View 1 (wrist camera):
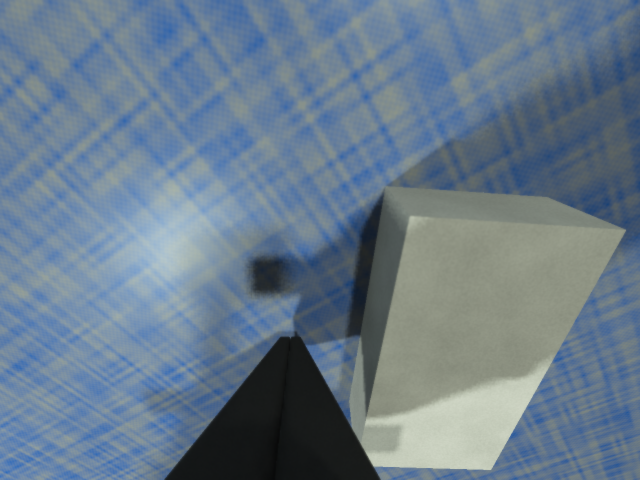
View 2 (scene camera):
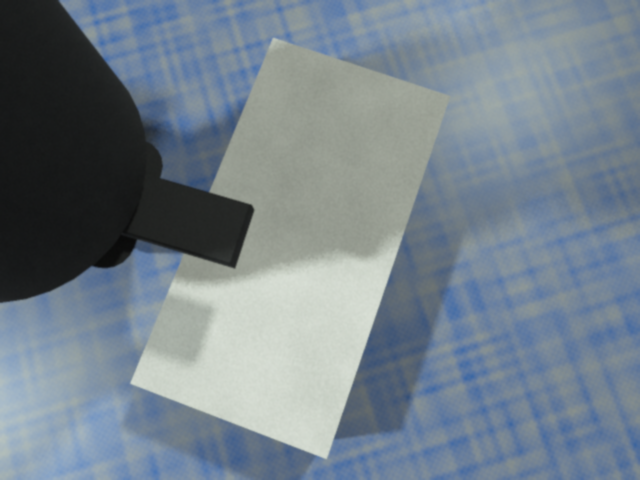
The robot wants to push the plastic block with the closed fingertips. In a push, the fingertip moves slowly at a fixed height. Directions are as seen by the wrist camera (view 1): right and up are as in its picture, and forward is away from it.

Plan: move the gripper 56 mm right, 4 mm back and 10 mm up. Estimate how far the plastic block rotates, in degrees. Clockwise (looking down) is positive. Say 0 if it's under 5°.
0

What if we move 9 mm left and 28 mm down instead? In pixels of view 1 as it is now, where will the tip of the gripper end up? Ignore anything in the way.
(269, 414)
